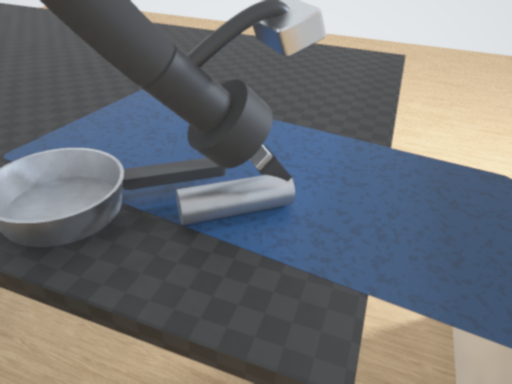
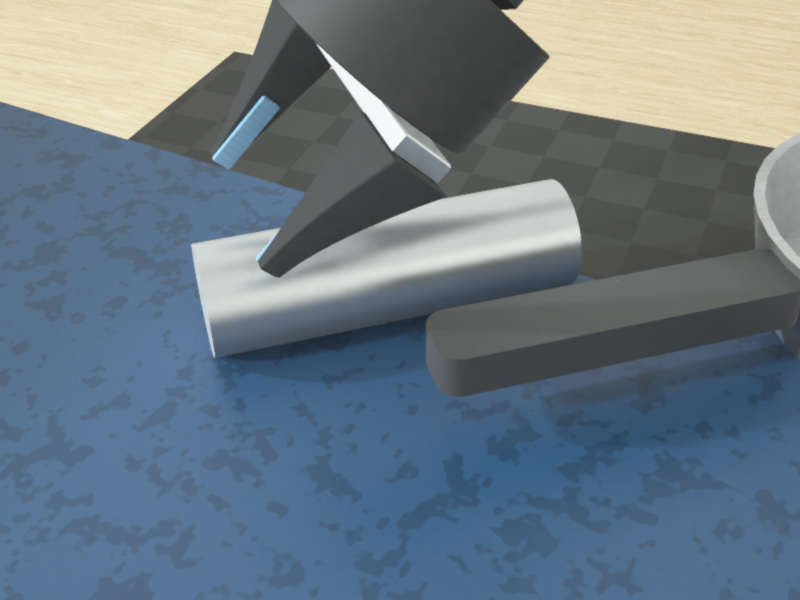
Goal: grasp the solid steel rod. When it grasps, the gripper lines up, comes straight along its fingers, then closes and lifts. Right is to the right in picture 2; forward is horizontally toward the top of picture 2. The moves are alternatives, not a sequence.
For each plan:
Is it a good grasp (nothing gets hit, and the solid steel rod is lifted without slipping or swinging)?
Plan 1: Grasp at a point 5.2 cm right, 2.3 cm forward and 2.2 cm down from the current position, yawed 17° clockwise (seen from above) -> No.
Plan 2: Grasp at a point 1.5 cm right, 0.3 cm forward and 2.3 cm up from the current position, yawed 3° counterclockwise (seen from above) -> No.
